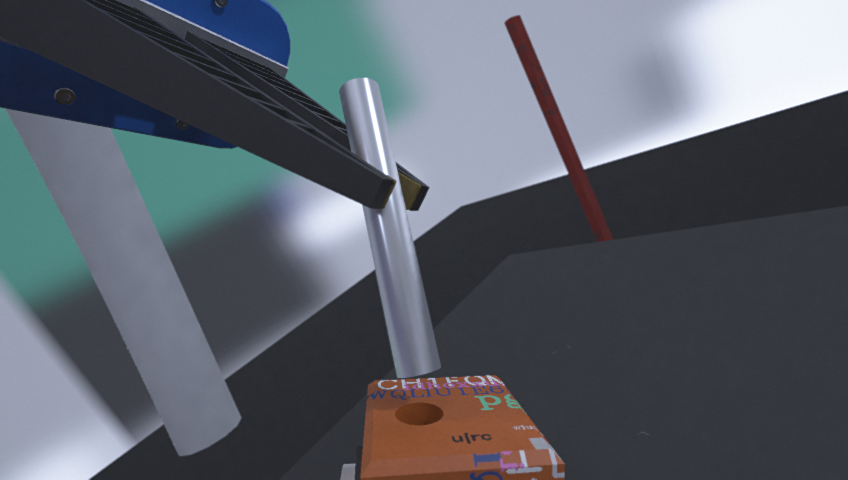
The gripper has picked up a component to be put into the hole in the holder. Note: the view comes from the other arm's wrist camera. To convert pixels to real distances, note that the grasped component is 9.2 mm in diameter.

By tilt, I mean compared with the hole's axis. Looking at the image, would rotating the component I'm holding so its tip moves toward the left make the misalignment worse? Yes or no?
No
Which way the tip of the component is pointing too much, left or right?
It points too much to the right.
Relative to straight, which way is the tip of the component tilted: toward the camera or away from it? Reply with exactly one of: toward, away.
toward
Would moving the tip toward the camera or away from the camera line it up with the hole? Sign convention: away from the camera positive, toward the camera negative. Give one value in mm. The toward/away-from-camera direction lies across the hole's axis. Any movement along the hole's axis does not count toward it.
-1
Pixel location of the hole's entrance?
[419, 413]
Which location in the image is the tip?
[419, 371]
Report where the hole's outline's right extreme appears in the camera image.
[443, 413]
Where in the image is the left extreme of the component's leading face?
[397, 377]
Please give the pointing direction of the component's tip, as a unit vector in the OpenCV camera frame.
[0.22, 0.96, -0.17]
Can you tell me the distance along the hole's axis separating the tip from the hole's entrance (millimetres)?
8 mm
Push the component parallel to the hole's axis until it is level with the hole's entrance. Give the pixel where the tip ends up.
[419, 410]
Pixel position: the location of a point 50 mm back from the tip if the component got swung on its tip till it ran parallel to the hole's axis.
[418, 123]
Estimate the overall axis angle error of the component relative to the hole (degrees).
18°
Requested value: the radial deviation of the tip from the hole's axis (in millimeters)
1 mm
